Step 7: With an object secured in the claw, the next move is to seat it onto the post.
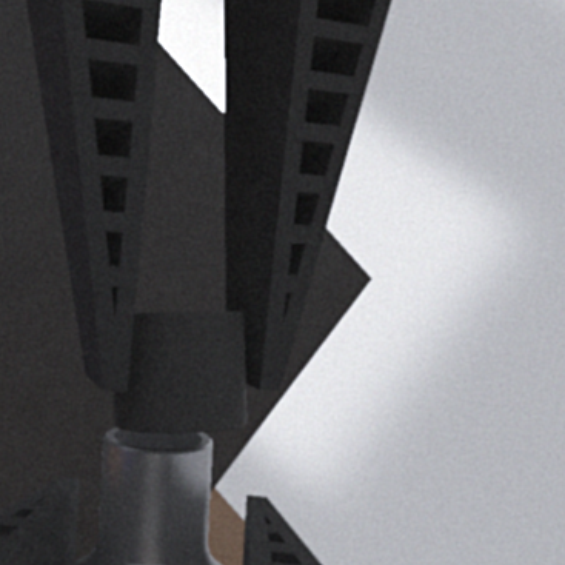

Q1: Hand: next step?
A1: Tilt the object's back end 4° right and 6° to the near side, pivoting on its leading end. Move the object 4 mm left and 3 mm to the far side. Then guide it straight on.

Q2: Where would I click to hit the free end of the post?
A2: (158,436)

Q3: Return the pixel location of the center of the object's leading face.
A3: (180,424)

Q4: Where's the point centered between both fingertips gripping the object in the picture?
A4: (180,382)

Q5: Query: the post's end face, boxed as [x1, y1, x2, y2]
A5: [106, 424, 210, 451]

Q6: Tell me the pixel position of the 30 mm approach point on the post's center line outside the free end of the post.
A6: (166,279)

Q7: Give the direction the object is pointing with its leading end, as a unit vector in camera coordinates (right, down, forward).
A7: [0.02, 0.99, -0.16]

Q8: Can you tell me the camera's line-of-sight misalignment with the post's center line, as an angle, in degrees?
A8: 76°

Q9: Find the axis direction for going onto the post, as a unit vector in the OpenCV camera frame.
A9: [-0.05, 1.00, -0.06]

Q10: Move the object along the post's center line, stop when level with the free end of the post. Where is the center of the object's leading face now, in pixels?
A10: (179,442)
